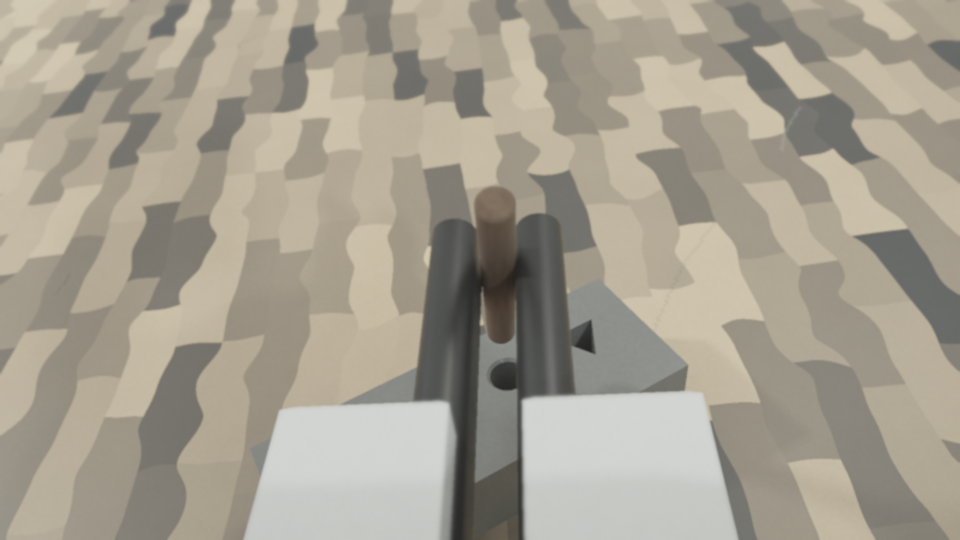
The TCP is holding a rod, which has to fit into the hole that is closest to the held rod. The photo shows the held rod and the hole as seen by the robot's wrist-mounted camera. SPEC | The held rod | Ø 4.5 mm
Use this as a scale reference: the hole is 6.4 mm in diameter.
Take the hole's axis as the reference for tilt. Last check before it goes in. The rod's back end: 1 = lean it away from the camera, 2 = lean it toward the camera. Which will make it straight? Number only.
1

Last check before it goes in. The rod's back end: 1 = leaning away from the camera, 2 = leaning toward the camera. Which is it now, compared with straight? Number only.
2

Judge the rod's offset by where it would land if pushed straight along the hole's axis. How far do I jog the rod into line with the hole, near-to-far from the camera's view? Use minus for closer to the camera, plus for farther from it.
+1.2 mm
